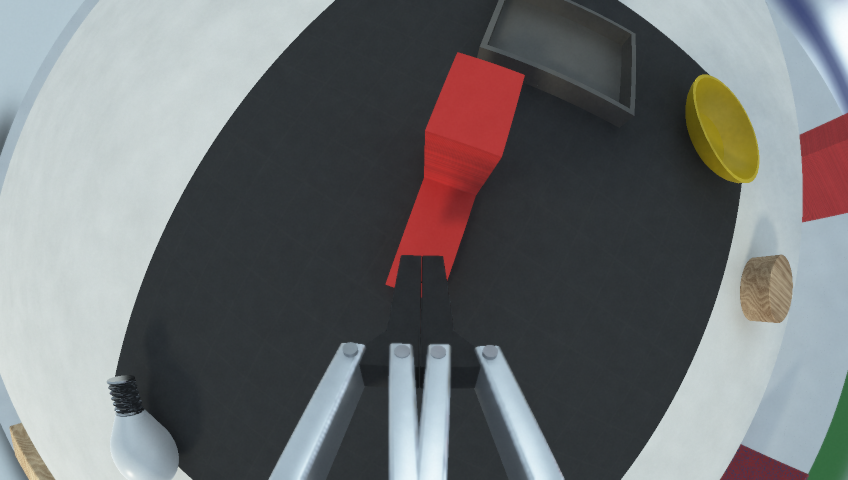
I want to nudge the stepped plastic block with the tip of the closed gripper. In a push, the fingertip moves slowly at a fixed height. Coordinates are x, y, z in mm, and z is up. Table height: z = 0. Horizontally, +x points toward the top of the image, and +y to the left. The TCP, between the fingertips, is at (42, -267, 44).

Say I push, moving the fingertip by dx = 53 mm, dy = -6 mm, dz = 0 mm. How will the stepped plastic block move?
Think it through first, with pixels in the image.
The push goes from (421, 267) to (434, 150).
In the image, it goes mostly up.
The center of mass is at (457, 163). Projected to the push's height, it's at (461, 152).
The push's line passes left of the center of mass.
Pushing up, left of the center of mass, turns it clockwise.
Answer: It slides, and turns clockwise by about 5° (seen from above).
